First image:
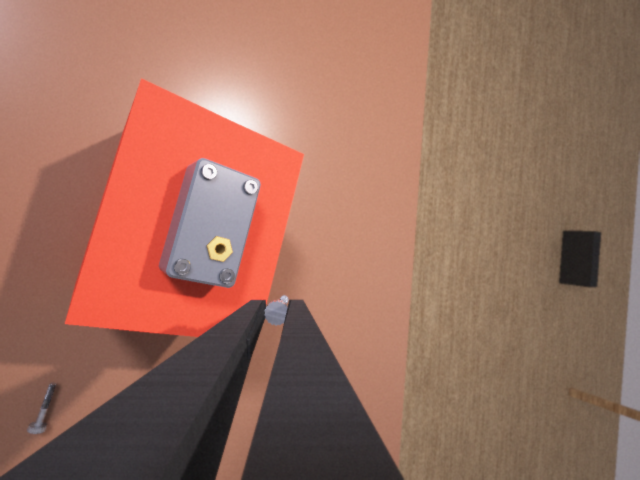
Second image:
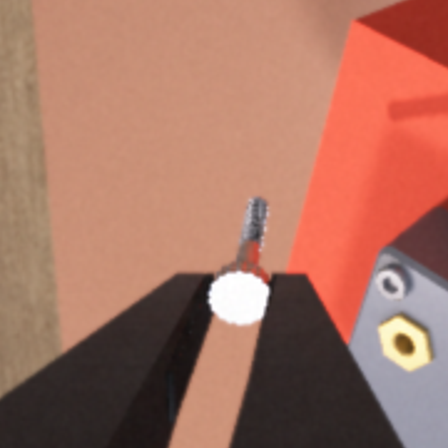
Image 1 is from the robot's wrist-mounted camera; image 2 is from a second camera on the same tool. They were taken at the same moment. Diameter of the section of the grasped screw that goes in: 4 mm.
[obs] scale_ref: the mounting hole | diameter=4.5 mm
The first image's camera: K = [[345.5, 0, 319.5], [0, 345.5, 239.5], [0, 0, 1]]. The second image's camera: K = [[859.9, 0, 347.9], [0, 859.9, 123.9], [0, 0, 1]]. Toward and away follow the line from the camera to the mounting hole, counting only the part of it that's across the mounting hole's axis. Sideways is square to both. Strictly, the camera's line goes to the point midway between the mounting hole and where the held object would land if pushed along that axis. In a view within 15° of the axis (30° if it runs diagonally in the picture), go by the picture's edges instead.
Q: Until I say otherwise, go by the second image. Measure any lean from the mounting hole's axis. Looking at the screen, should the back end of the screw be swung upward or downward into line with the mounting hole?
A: upward
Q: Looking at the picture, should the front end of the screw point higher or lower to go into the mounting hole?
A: lower
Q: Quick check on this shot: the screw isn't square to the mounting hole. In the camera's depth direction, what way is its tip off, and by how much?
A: Away from the camera, 22°
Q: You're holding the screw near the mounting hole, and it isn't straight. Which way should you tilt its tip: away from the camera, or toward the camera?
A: toward
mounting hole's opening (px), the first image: [220, 249]
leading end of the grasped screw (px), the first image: [284, 299]
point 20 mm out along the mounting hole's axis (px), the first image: [236, 252]
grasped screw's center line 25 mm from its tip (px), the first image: [277, 311]
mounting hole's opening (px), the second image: [403, 344]
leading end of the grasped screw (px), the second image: [257, 205]
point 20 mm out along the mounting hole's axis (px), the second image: [344, 404]
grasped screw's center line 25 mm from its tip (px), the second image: [243, 282]
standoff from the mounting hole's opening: 7.6 mm
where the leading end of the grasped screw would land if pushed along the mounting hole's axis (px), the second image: [282, 190]
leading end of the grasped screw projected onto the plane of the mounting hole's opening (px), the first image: [277, 296]
